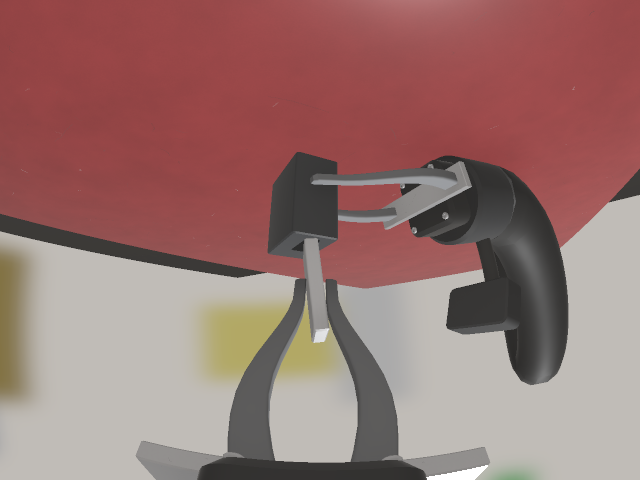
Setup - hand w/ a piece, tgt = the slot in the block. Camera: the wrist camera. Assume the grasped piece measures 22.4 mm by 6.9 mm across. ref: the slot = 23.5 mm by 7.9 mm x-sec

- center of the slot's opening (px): (305,245)
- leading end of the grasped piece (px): (309,248)
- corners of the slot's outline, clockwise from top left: (290,249), (307,238), (321,240), (303,251)
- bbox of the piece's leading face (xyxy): [304, 237, 316, 258]
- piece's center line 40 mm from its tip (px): (318,322)
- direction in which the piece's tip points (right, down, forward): [-0.11, -0.85, 0.52]
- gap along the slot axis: 3 mm
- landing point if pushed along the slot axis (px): (310,243)
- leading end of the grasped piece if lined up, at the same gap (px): (304,250)
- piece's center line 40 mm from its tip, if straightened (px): (307,325)
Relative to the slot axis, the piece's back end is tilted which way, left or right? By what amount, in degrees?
right, 7 degrees
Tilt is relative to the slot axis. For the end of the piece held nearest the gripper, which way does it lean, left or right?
right
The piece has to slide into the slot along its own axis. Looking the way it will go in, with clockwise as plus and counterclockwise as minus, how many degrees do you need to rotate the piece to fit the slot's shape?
+21°
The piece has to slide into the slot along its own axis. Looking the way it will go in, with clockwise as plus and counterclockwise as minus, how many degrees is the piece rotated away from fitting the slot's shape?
-21°
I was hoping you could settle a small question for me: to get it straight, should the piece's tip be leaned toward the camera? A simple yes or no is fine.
Yes
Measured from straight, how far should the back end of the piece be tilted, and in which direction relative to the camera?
13°, away from the camera
